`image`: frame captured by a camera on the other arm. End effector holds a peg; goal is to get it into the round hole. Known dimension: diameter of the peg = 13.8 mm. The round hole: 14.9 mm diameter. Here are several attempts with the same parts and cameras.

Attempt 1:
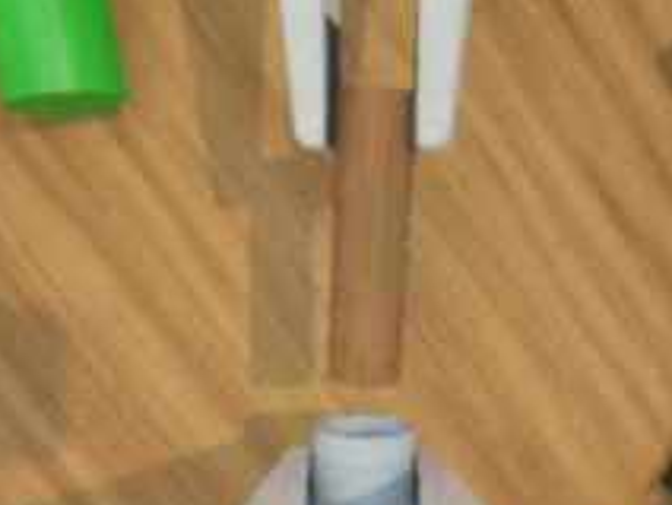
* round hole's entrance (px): (364,426)

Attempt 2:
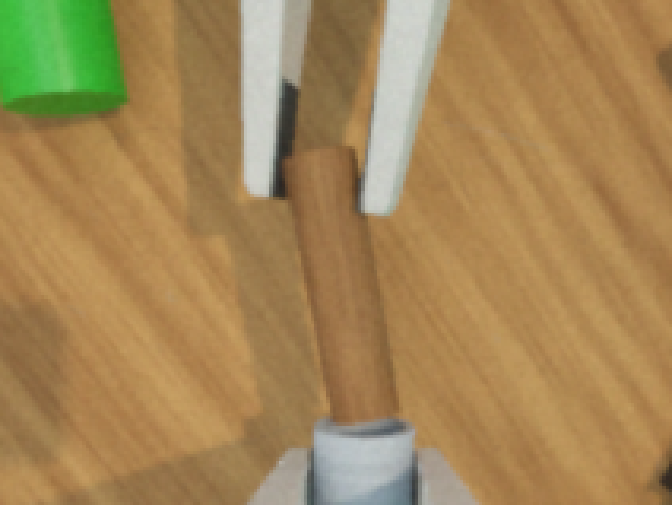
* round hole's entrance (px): (364,426)

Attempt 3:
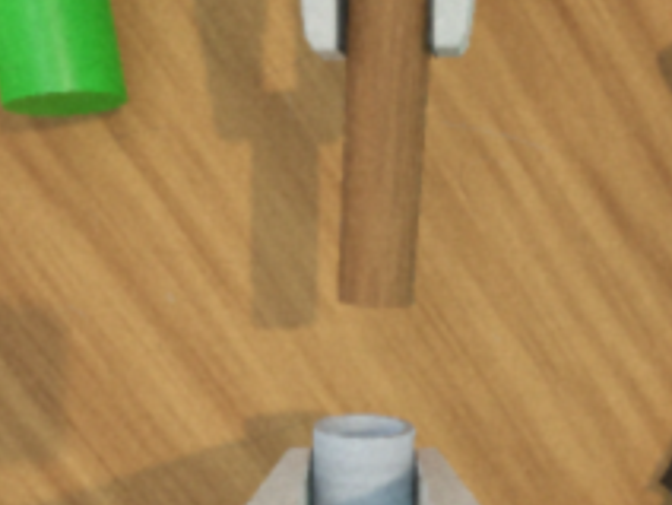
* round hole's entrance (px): (364,426)

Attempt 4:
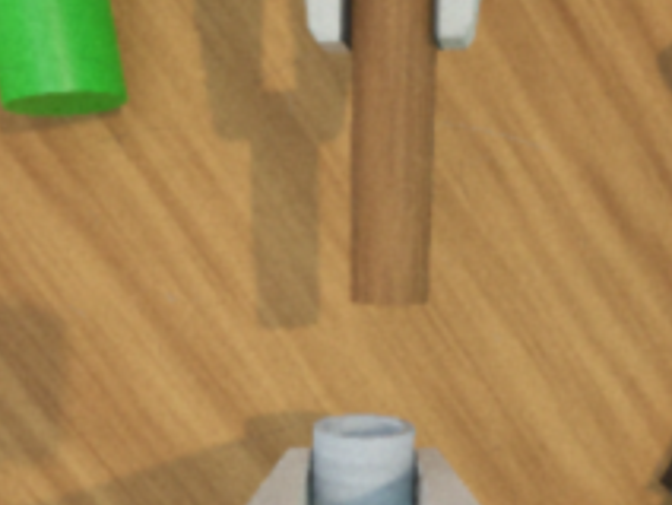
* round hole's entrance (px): (364,426)

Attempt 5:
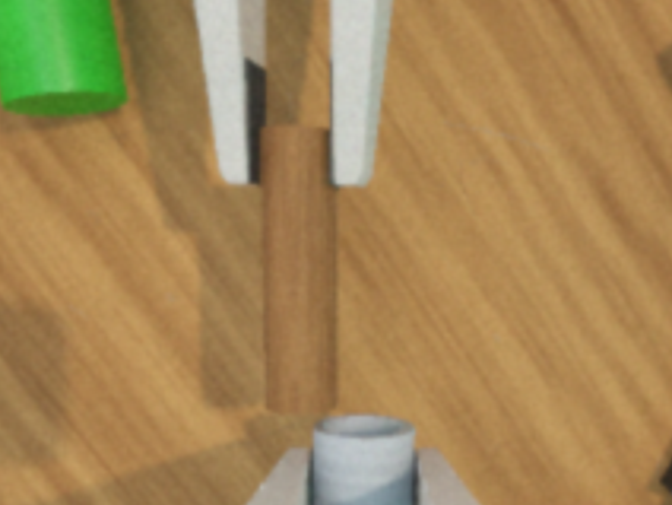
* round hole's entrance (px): (364,426)

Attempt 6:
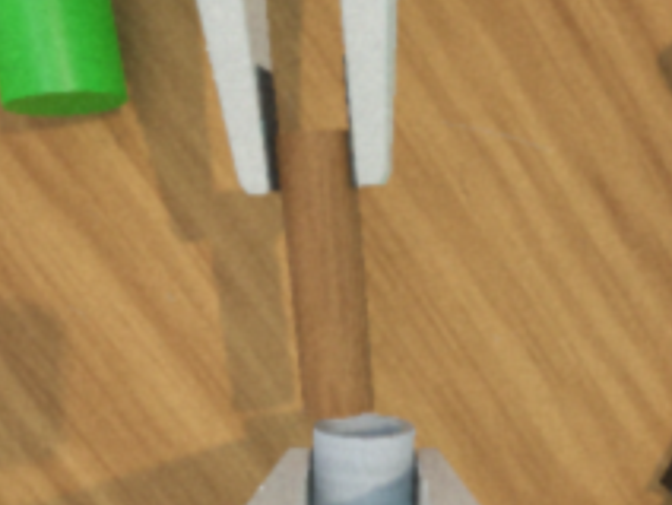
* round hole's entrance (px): (364,426)

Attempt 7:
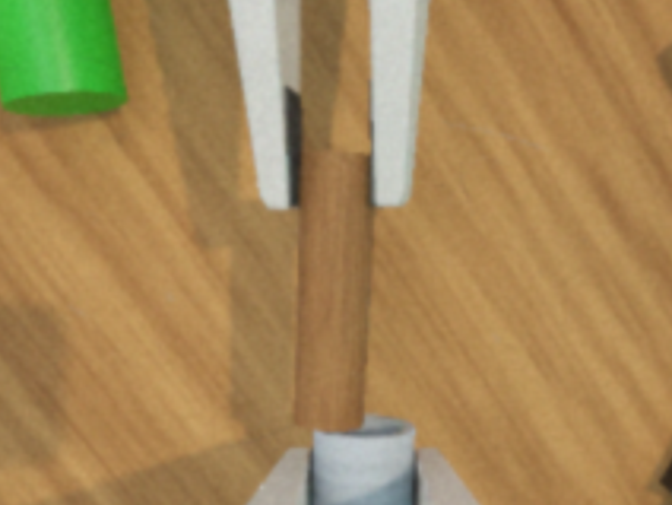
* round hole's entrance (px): (364,426)

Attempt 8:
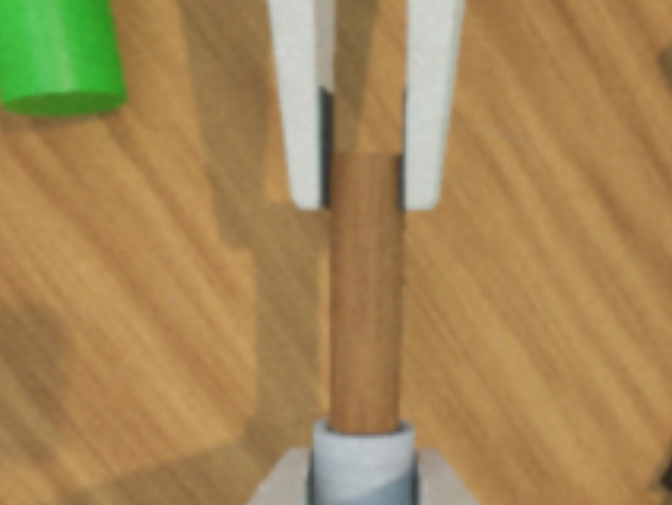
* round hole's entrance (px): (364,426)
